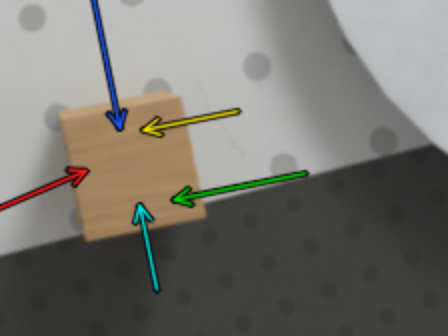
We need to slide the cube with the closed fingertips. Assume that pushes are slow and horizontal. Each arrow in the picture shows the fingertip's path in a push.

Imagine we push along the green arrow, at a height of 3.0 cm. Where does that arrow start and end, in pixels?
From (305, 173) to (174, 199)

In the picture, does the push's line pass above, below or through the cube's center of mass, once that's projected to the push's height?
Below it

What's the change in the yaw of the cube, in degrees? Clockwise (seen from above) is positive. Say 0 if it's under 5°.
19
